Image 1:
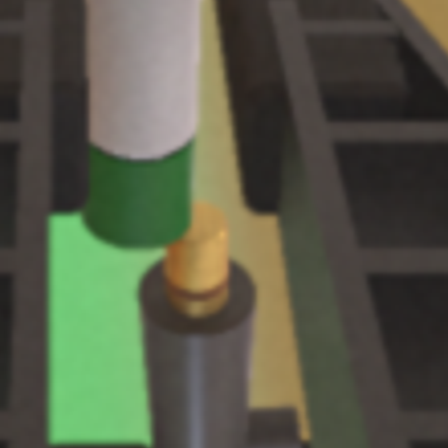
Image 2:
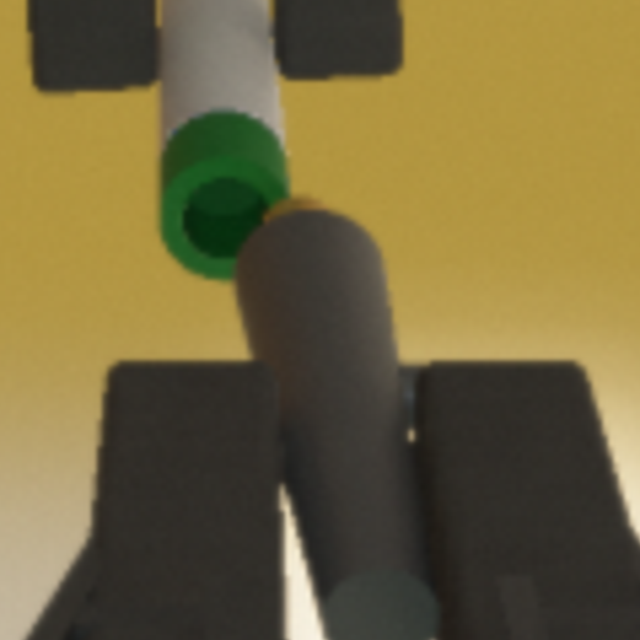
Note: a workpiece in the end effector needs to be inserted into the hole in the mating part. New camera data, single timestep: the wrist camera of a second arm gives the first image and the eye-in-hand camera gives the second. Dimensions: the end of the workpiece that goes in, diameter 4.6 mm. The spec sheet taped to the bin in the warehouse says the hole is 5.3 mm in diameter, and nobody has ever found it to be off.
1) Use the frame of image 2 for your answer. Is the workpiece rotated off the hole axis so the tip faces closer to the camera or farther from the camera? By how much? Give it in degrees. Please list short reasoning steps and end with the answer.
Tip at (298, 229)
30 mm back along its center line: (354, 497)
If it were straight, that would be at (330, 488)
The difference has a component of 11.9 px farther from the camera
At about 18.23 px/mm, that's 11.9 / 18.23 = 0.7 mm
Its tail end leans asin(0.7 / 30) = 1° that way, so its tip points closer to the camera
=> closer, 1°
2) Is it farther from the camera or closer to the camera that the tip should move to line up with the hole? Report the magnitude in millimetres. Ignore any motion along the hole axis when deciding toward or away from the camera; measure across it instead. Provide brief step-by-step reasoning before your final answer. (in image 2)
Image 2: tip at (298, 229), hole at (226, 219)
Image 1: tip at (195, 221), hole at (136, 212)
Let g be the gap along the axis, d the offset away from image 2's camera, and s the offset to the right in image 2
s ≈ 4.3 mm
In image 2 it looks 0.8 mm out along the axis: 0.41 g + 0.91 d - 0.03 s = 0.8
In image 1 it looks 0.5 mm out along the axis: 0.77 g - 0.63 d - 0.01 s = 0.5
Solving: g = 1.1 mm, d = 0.5 mm
=> closer, 0.5 mm
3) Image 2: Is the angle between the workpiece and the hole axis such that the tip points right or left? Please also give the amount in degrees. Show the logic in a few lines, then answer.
Tip at (298, 229)
30 mm back along its center line: (354, 497)
If it were straight, that would be at (330, 488)
The difference has a component of 23.2 px right
At about 20.69 px/mm, that's 23.2 / 20.69 = 1.1 mm
Its tail end leans asin(1.1 / 30) = 2° that way, so its tip points left
=> left, 2°
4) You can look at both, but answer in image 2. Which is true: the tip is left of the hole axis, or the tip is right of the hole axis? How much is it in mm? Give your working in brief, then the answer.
Tip at (298, 229), hole at (226, 219)
Gap along the axis ≈ 1.1 mm
Pushed straight in, it lands at (297, 221)
Its miss has a component of 71.4 px right
Scale that way ≈ 16.69 px/mm
Offset = 71.4 / 16.69 = 4.3 mm
=> right, 4.3 mm
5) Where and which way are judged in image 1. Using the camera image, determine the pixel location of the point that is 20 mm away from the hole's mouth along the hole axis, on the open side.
(132, 429)
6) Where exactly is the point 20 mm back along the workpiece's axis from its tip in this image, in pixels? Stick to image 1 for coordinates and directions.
(198, 433)
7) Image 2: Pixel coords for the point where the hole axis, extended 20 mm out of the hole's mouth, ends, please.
(235, 377)
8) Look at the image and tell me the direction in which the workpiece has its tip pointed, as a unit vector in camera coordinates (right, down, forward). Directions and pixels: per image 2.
[-0.05, -0.33, 0.94]
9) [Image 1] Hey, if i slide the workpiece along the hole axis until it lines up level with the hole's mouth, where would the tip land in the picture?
(196, 208)
